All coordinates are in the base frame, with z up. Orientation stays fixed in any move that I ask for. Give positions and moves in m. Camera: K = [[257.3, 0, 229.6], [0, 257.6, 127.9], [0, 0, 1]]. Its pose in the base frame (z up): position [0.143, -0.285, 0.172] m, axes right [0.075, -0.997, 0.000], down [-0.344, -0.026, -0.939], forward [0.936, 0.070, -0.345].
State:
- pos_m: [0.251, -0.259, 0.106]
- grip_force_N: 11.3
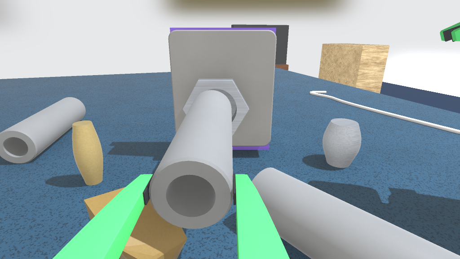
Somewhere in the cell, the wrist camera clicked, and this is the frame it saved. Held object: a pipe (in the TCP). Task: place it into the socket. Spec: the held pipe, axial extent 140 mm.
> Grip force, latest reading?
11.3 N
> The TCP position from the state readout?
[0.251, -0.259, 0.106]
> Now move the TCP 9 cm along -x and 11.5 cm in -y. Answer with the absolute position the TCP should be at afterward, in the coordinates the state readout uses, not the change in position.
[0.161, -0.374, 0.106]
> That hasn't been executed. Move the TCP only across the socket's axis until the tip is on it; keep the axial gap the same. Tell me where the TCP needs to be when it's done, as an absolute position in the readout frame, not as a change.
[0.251, -0.263, 0.105]
